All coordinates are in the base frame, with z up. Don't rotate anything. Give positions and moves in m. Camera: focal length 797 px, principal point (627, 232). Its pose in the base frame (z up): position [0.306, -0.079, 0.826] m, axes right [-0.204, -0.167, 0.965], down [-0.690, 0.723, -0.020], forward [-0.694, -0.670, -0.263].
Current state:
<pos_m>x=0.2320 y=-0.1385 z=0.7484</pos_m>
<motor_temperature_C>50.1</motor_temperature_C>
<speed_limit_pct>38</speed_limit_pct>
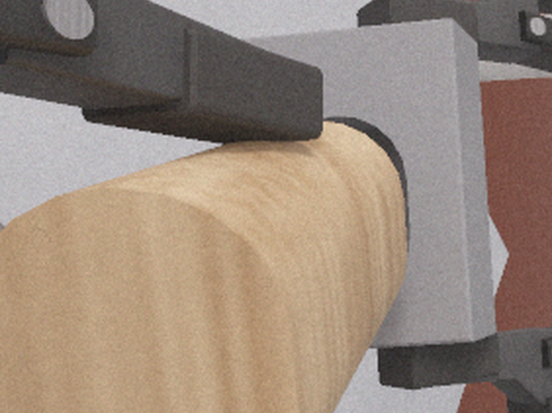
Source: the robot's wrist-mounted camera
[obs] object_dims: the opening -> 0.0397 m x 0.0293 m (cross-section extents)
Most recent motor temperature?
50.1 C
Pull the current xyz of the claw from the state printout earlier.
x=0.2320 y=-0.1385 z=0.7484
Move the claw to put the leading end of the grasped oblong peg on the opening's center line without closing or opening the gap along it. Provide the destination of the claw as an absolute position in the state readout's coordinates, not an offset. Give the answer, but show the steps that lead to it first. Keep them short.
Now at x=0.2320 y=-0.1385 z=0.7484
Move by x=0.0034 y=-0.0022 z=-0.0054
x: 0.2320 + 0.0034 = 0.2354
y: -0.1385 - 0.0022 = -0.1407
z: 0.7484 - 0.0054 = 0.7430
Answer: x=0.2354 y=-0.1407 z=0.7430
